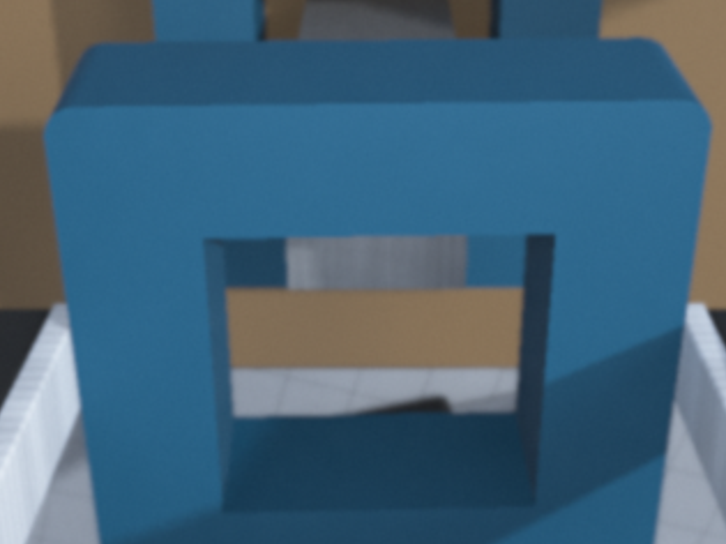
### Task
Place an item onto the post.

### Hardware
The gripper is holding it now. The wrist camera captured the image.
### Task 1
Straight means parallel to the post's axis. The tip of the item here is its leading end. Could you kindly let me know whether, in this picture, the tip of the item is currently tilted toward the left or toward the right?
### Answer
The tip is tilted toward the left.
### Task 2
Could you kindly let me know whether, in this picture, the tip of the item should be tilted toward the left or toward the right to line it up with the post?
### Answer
The tip should be tilted toward the right.
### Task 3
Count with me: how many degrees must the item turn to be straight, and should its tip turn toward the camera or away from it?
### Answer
2 degrees, away from the camera.
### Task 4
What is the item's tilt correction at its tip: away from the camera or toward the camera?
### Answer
The tip needs 2° away from the camera.
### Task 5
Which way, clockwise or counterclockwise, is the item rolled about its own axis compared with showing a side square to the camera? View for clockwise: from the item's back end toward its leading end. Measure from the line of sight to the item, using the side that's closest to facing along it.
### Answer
Clockwise
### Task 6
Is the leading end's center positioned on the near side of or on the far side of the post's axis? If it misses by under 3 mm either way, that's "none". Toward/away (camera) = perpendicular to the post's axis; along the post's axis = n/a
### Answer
Far side
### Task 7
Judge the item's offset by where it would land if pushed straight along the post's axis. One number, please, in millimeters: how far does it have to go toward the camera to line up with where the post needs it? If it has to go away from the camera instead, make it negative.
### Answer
+6 mm
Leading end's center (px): [375, 293]
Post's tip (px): [376, 209]
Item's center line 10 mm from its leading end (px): [378, 357]
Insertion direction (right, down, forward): [0.00, -0.44, 0.90]
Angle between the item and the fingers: 5°
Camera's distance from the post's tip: 11.2 cm
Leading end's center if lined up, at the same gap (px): [376, 229]
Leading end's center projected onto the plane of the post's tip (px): [375, 272]
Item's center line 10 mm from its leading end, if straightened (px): [374, 353]
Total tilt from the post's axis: 3°
